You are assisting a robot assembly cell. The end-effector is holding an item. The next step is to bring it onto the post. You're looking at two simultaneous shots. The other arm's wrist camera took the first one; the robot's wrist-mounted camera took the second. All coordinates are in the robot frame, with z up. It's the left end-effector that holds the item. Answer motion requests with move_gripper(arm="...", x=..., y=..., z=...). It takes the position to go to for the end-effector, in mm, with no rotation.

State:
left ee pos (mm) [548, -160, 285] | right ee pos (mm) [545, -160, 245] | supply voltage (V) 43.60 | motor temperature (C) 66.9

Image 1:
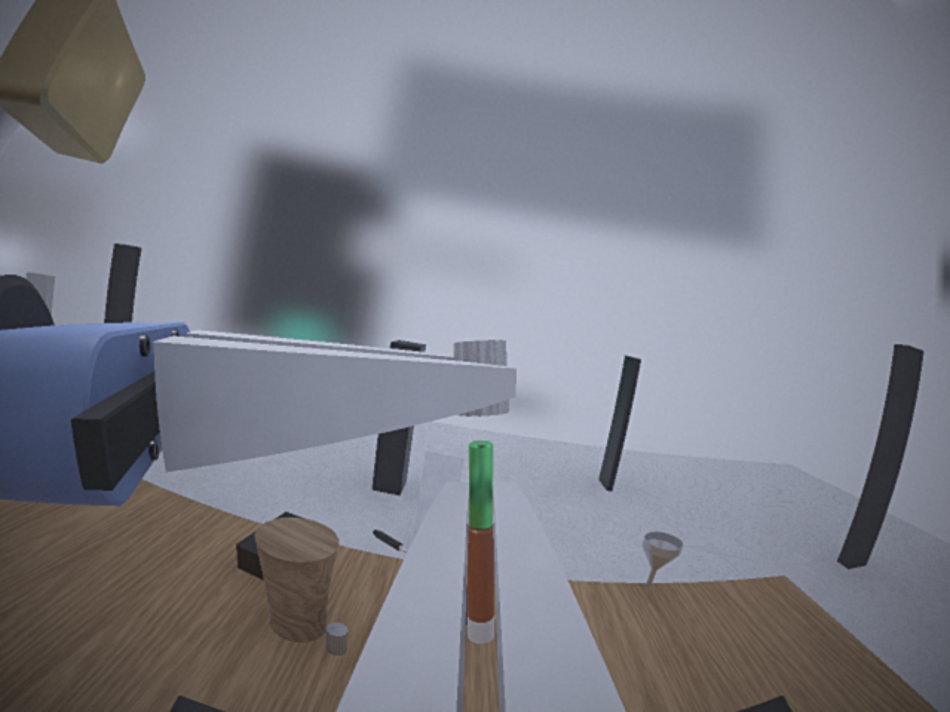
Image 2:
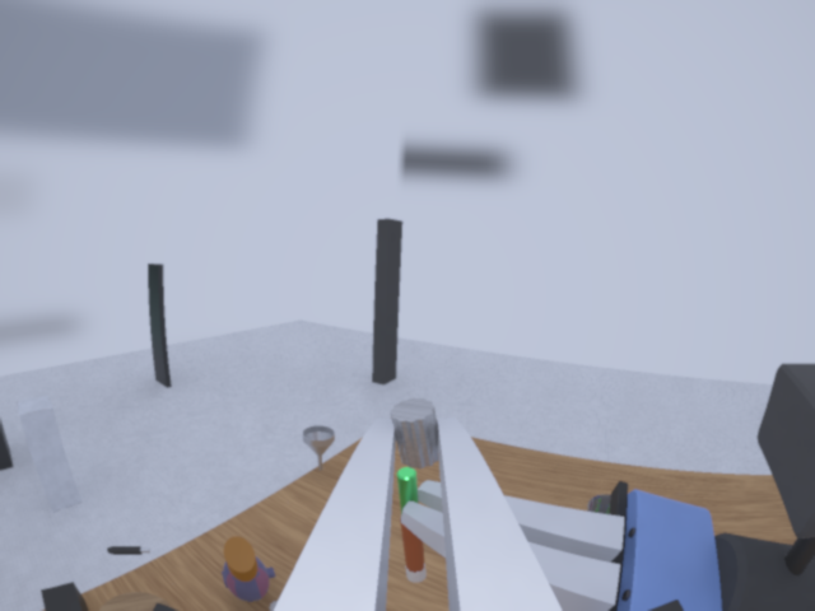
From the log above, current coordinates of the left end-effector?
[548, -160, 285]

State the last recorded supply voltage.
43.60 V
